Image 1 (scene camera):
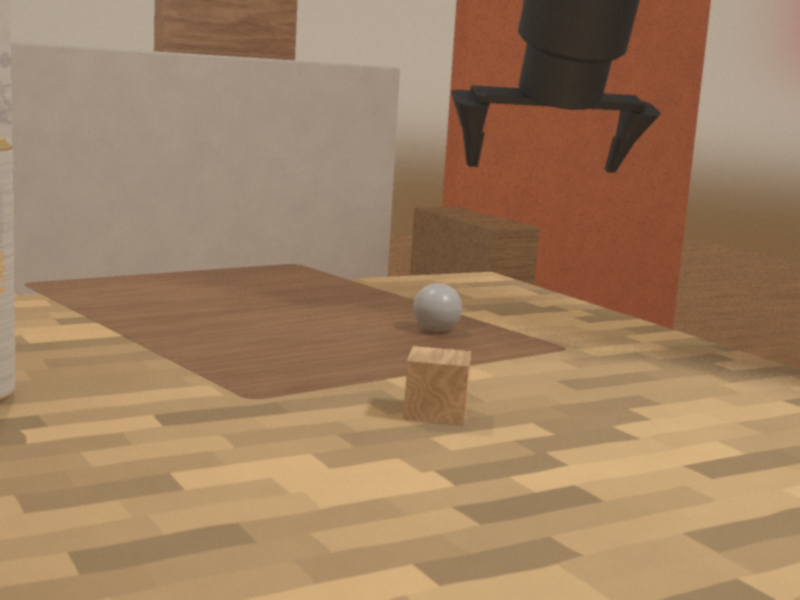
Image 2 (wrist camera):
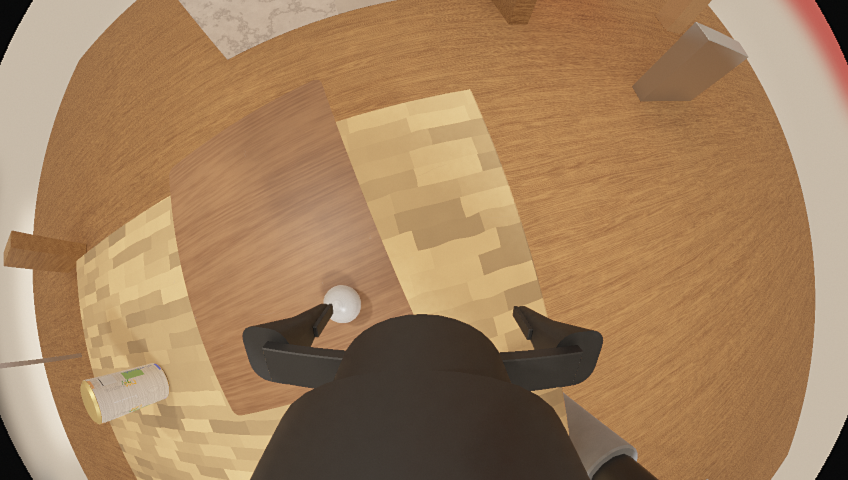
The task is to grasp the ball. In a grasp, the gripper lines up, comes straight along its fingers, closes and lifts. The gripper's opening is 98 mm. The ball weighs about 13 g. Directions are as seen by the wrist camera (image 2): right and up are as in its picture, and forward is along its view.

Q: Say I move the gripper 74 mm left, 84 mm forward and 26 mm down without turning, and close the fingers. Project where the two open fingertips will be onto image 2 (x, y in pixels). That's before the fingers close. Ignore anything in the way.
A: [287, 310] and [393, 317]

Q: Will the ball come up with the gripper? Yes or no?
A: No

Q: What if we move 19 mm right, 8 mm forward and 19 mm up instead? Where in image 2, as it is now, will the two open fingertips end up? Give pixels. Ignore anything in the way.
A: [369, 272] and [540, 273]

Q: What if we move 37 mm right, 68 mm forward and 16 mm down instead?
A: [407, 309] and [529, 307]
